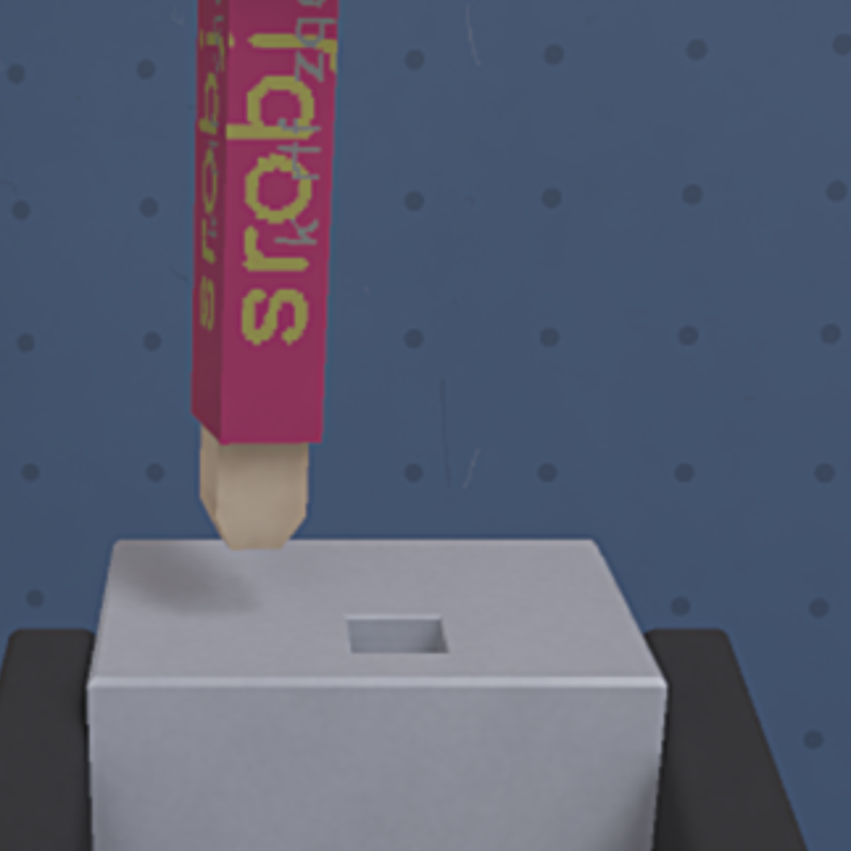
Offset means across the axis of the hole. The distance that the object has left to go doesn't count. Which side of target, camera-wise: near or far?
Far.
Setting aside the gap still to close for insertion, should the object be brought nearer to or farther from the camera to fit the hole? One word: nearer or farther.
nearer
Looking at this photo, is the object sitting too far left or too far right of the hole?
It's sitting too far left.
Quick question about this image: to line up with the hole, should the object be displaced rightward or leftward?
It should be displaced rightward.
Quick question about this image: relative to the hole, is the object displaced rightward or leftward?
It's displaced leftward.
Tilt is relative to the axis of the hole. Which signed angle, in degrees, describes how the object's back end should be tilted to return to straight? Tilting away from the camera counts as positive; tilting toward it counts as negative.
-5°
